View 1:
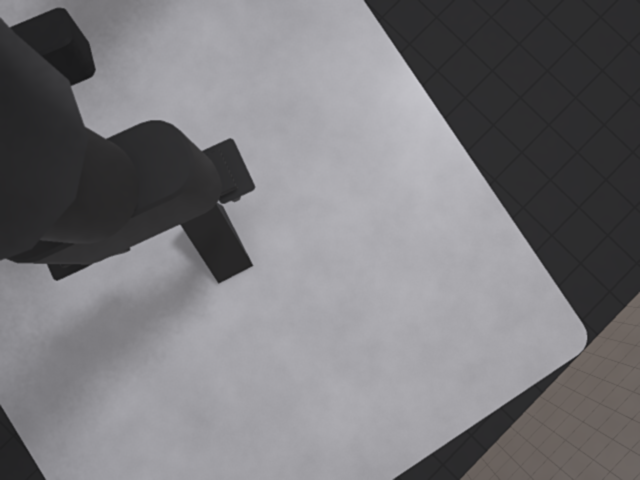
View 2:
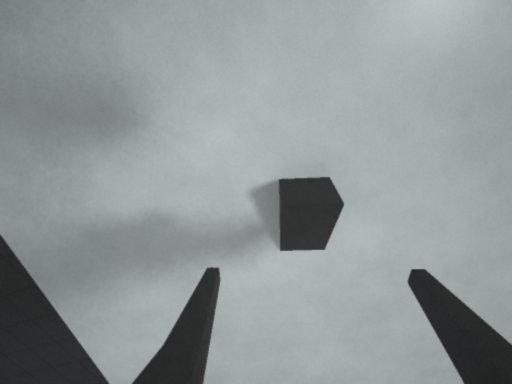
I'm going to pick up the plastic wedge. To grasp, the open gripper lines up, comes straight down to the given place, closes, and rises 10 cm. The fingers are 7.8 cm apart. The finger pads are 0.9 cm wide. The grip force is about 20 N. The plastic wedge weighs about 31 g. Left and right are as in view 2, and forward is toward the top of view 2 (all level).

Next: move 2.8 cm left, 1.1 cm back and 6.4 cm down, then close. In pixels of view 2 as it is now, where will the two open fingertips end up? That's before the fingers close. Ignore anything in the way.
(192, 213) and (312, 214)

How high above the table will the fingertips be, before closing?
1.0 cm

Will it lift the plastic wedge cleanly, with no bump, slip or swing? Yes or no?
No

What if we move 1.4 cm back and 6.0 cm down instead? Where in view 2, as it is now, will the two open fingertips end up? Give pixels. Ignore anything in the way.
(234, 221) and (356, 221)

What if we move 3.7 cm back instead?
(224, 331) and (388, 333)

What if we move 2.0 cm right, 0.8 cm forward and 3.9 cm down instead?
(266, 209) and (414, 209)

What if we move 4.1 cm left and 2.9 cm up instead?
(79, 337) and (322, 341)

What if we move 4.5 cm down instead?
(231, 216) and (369, 216)

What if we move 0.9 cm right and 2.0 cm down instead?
(244, 244) and (408, 245)

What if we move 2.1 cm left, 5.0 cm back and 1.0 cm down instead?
(190, 327) and (335, 329)
